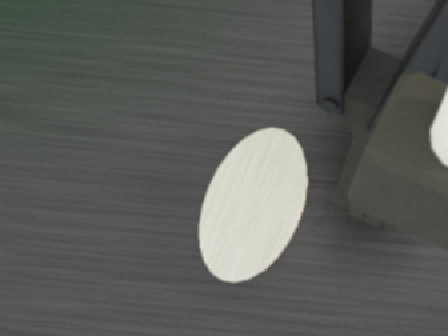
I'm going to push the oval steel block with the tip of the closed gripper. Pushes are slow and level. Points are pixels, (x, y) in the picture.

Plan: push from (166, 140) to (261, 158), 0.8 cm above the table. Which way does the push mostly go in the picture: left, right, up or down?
right

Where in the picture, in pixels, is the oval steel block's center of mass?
(254, 205)

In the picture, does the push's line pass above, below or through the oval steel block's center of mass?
Above it

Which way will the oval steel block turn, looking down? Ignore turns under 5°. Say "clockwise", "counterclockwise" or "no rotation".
clockwise
